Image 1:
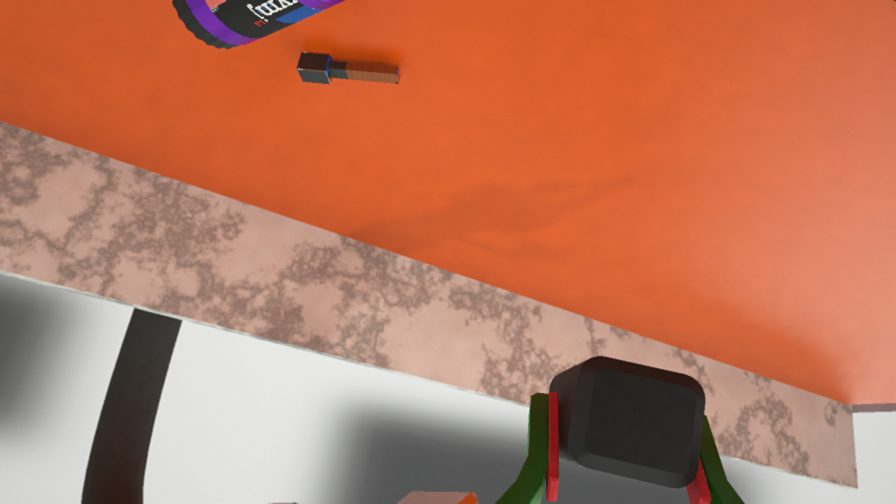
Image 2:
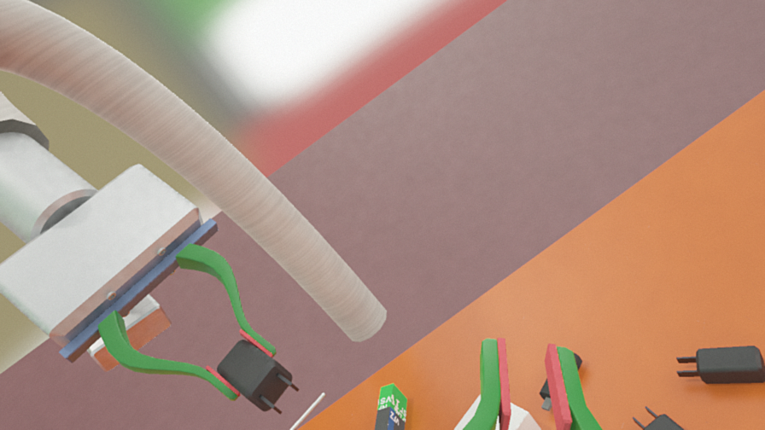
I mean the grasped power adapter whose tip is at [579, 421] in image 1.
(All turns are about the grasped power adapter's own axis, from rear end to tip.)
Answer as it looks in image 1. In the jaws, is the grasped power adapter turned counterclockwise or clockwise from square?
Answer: clockwise
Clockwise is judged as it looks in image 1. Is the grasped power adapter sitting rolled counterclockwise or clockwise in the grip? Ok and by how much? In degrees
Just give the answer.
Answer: clockwise, 6°
